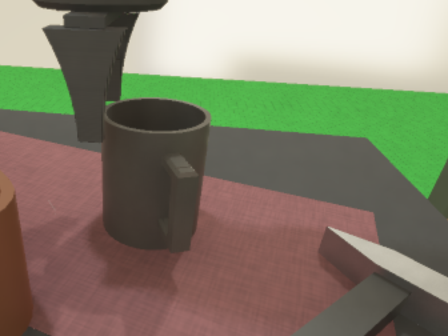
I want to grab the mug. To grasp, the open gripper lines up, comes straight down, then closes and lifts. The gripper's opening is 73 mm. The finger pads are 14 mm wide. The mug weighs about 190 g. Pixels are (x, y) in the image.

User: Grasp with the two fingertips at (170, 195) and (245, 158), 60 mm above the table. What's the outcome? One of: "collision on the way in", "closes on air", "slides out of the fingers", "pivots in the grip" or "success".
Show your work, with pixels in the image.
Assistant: Way in: clear.
The fingers overlap it by 12 mm from their tips.
Width at the pads: 15 mm
Once gripped, the pads press on it head-on.
Weight: about 190 g
Center of mass: (154, 182), 51 mm horizontally from the middle of where it's gripped
The pads can hold that.
Answer: success
